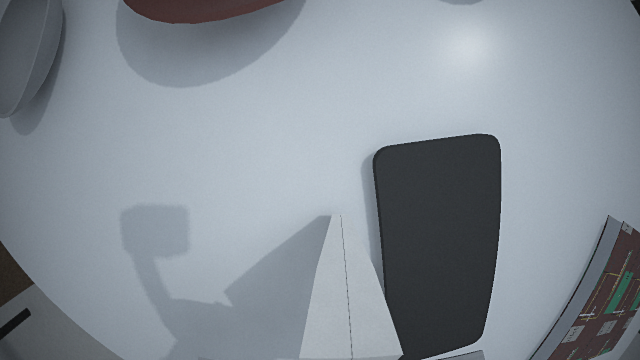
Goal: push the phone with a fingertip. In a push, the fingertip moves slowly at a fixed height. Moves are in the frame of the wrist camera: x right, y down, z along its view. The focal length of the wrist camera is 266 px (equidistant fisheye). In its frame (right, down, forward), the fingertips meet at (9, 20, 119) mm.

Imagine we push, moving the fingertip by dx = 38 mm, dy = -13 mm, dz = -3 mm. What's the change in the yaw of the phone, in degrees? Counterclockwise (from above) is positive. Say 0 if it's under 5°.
-16

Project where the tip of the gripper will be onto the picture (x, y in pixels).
(421, 195)

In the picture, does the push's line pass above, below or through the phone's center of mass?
Above it

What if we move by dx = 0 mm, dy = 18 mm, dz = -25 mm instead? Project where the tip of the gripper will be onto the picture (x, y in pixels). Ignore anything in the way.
(343, 281)
